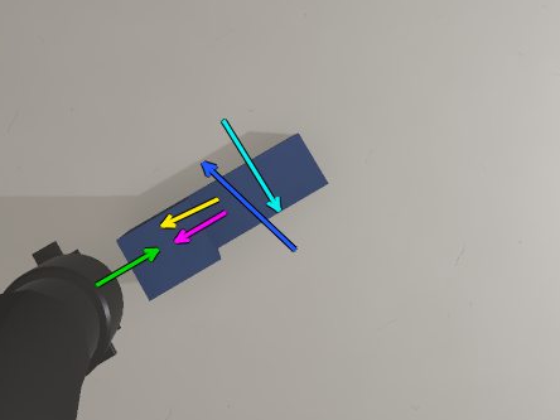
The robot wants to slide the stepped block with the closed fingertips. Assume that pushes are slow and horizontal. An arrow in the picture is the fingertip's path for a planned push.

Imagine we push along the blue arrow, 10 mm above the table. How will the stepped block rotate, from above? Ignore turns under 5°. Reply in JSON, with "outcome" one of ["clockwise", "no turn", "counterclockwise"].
{"outcome": "counterclockwise"}
